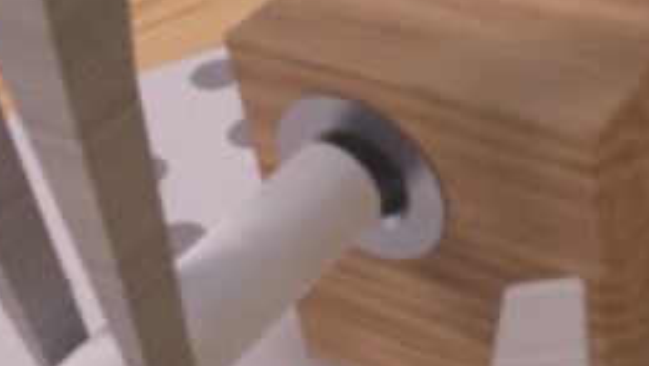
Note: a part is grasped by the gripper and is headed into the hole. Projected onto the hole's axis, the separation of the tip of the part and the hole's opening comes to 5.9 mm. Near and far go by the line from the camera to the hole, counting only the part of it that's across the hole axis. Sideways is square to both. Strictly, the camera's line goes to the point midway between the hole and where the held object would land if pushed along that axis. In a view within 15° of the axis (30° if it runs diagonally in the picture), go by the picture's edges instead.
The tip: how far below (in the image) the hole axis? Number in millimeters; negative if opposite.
-1.9
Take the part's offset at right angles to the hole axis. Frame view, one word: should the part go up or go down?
down
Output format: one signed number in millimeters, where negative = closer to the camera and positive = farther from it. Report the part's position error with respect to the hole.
-2.6
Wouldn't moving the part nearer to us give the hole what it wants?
No
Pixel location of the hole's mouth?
[359, 180]
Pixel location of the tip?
[337, 186]
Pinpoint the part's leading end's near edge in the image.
[359, 163]
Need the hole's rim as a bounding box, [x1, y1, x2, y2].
[316, 137, 403, 222]
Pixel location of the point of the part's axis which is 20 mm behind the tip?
[265, 255]
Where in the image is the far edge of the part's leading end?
[317, 206]
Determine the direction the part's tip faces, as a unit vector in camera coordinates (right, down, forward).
[0.47, -0.58, 0.67]
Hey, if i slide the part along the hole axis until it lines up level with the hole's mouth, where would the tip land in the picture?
[357, 166]
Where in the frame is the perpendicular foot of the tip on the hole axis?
[339, 200]
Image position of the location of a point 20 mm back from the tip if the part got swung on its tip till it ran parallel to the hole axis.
[266, 257]
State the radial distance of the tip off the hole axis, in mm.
3.2
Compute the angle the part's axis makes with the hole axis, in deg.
1
